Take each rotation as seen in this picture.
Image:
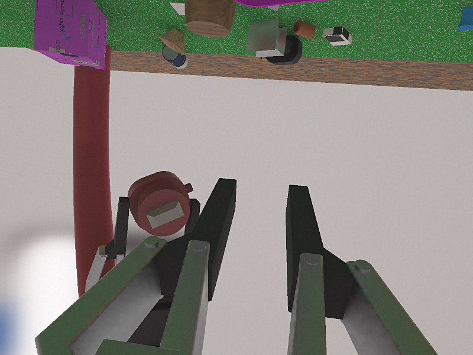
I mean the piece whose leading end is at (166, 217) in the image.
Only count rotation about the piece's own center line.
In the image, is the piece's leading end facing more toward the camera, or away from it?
toward
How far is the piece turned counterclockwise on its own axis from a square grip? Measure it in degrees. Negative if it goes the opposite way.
26
